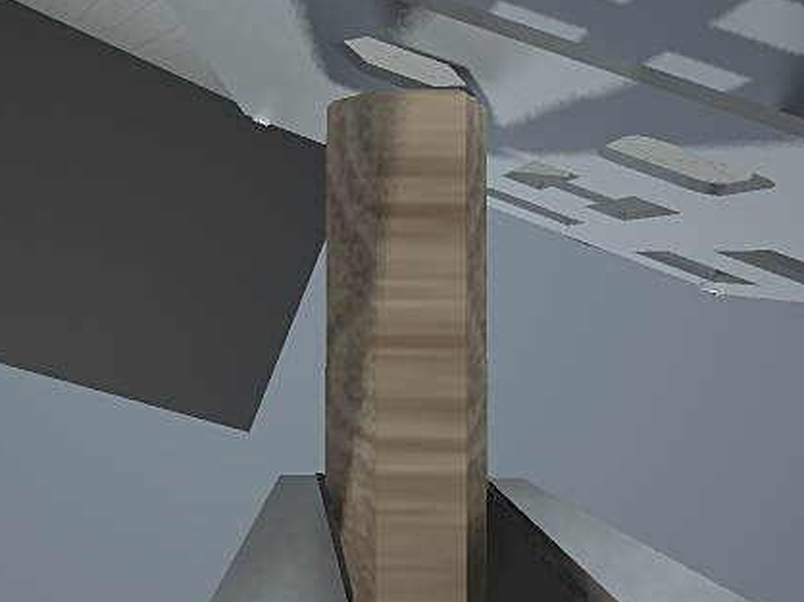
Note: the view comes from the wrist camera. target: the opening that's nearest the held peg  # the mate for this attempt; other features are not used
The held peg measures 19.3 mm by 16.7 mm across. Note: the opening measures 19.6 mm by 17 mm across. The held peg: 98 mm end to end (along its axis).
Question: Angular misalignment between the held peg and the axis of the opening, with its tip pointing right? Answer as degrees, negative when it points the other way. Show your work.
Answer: Tip at [406, 101]
50 mm back along its center line: [406, 519]
If it were straight, that would be at [254, 487]
The difference has a component of 154.9 px right
At about 8.59 px/mm, that's 154.9 / 8.59 = 18.0 mm
Its tail end leans asin(18.0 / 50) = 21° that way, so its tip points left
=> -21
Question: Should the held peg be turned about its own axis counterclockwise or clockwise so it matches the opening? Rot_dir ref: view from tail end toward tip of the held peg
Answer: Counterclockwise
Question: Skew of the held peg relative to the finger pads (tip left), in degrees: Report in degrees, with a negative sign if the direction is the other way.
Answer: 0
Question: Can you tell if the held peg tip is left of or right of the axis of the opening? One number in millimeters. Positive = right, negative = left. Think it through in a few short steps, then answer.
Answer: Tip at [406, 101], opening at [401, 69]
Gap along the axis ≈ 4.3 mm
Pushed straight in, it lands at [418, 68]
Its miss has a component of 15.4 px right
Scale that way ≈ 8.14 px/mm
Offset = 15.4 / 8.14 = 1.9 mm
=> 1.9
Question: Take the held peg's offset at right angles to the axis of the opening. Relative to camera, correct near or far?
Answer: Far
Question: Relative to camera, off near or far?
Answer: Near
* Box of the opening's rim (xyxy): [333, 37, 473, 97]
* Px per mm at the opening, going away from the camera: 2.1
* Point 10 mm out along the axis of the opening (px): [373, 143]
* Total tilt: 21°
